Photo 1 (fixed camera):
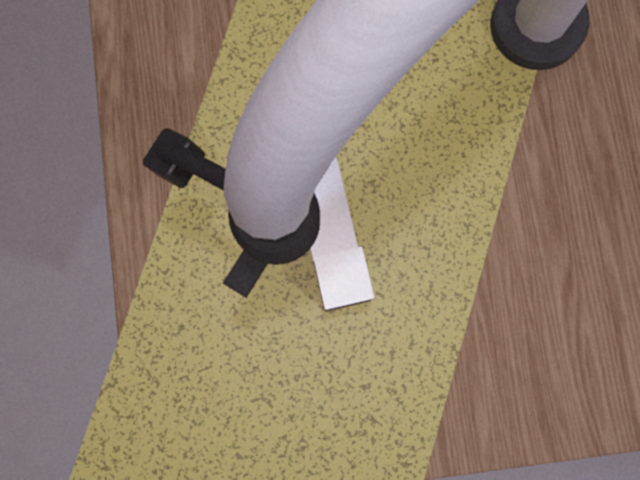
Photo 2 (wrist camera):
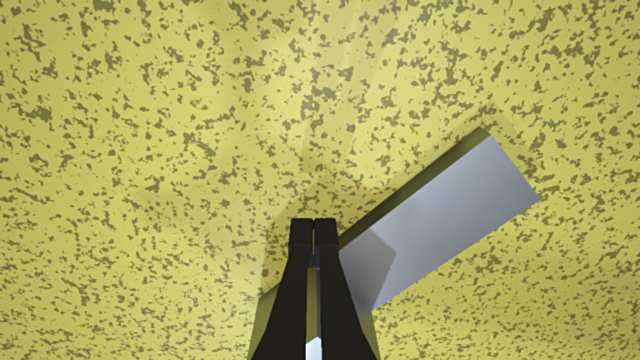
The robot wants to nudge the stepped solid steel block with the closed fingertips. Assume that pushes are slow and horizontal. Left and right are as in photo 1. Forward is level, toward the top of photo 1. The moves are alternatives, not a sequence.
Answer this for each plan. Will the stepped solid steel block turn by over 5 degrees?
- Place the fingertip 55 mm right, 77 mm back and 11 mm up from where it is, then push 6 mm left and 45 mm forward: No.
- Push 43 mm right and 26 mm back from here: Yes.
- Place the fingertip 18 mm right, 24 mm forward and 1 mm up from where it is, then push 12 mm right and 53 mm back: Yes.
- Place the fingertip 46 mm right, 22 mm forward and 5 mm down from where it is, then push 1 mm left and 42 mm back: No.
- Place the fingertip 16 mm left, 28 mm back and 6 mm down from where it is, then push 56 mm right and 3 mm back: Yes.
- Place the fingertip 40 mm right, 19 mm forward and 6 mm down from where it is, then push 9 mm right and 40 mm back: No.
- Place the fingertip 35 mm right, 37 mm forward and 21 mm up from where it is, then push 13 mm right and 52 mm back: No.
